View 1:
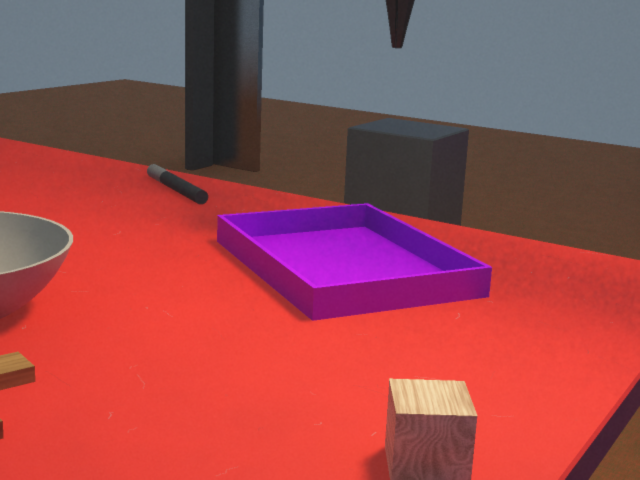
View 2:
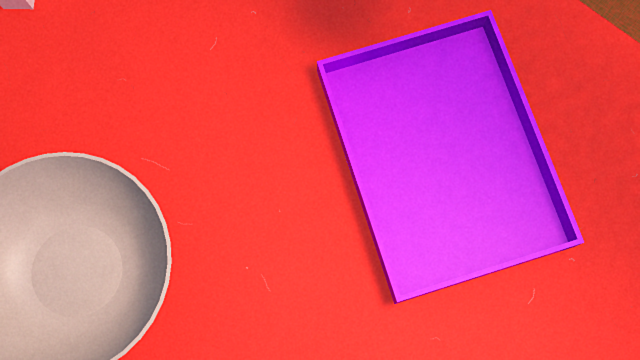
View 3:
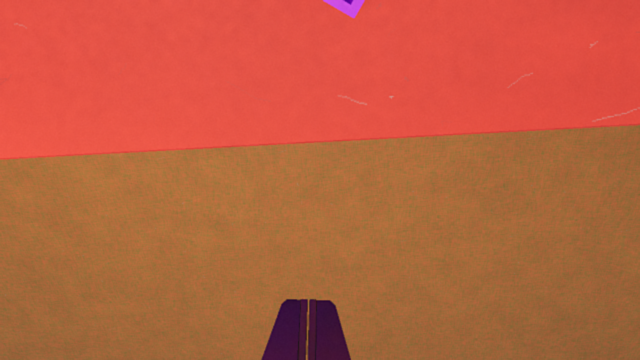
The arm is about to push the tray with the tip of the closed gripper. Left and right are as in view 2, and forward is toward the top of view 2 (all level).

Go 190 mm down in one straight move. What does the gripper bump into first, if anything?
The table
